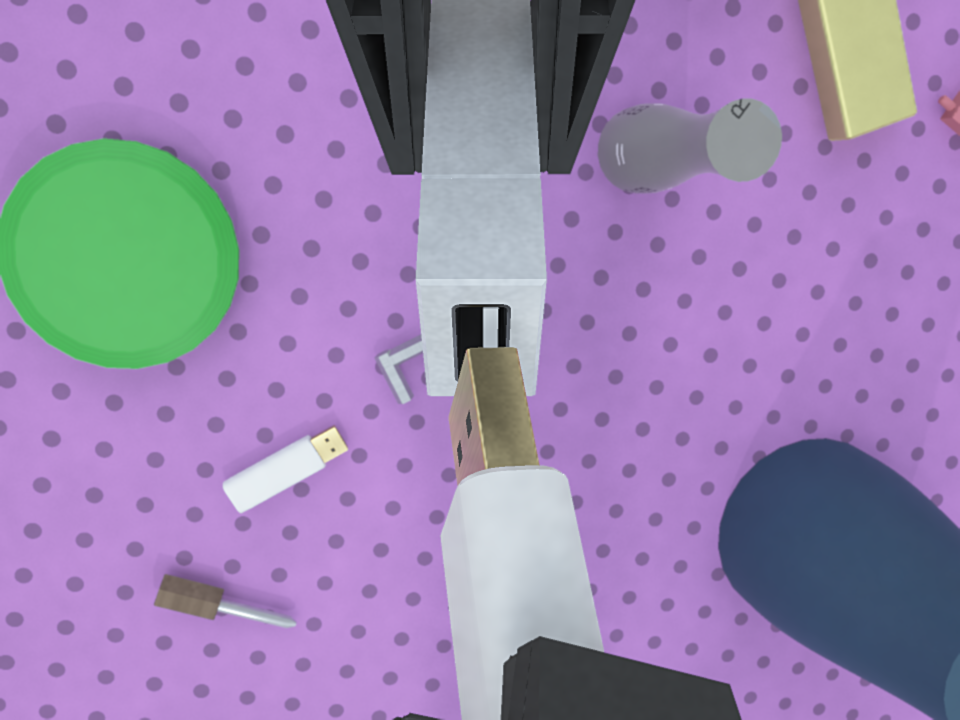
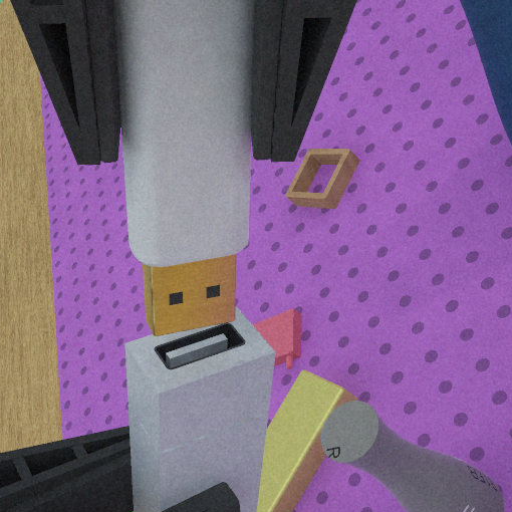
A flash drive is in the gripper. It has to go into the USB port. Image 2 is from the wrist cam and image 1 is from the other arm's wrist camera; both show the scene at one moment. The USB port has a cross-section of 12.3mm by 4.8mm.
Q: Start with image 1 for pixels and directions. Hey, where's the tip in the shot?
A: (480, 383)
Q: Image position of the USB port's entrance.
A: (481, 345)
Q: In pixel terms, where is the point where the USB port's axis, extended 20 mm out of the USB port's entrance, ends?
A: (481, 541)
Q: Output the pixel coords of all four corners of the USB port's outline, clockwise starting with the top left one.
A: (455, 306), (507, 306), (504, 380), (458, 380)
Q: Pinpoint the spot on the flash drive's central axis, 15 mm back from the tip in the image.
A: (505, 538)
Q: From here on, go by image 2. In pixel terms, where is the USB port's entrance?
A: (200, 345)
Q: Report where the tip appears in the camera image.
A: (190, 321)
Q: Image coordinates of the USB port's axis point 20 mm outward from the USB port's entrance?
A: (203, 232)
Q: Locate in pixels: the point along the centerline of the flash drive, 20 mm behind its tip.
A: (187, 190)
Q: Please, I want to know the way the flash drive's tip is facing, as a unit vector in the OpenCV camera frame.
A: [0.04, 0.81, 0.59]
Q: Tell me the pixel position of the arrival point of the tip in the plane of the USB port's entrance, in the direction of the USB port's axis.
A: (189, 349)
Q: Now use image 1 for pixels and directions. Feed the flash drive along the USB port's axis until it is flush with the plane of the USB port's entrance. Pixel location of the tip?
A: (480, 335)
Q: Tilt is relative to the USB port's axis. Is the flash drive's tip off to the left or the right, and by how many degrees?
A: The left, 7.7°
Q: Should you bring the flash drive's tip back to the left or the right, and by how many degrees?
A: The right, 7.7°
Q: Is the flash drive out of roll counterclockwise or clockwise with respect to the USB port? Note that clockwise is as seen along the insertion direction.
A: clockwise
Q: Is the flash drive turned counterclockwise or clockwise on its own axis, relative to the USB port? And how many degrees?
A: clockwise, 9.7°
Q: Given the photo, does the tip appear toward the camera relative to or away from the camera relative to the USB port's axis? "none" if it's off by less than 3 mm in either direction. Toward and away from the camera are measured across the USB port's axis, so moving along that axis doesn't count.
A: none
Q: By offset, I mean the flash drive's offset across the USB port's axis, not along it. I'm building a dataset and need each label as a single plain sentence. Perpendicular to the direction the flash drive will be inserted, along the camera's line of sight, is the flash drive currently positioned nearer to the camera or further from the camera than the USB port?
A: It is positioned nearer to the camera.
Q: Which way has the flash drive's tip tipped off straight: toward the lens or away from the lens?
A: Toward the lens, by 1.8°.
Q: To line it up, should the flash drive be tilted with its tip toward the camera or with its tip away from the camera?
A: Tilt it 1.8° with its tip away from the camera.
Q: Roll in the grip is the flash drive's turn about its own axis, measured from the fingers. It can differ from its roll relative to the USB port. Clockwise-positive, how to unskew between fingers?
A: +17.2°
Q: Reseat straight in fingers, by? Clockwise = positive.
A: +17.2°
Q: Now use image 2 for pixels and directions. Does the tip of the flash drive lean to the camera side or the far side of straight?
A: It leans to the camera side, by 7.7°.
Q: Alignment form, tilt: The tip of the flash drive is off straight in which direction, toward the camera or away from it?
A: The tip is off straight by 7.7° toward the camera.
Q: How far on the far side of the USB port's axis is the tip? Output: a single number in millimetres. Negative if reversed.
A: -0.9
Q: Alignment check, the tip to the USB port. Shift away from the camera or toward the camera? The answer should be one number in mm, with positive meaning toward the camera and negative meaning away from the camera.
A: -0.9
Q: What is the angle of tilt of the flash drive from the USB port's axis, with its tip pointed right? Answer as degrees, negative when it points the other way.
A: 2.1
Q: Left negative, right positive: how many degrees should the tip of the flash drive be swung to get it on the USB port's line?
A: -2.1°
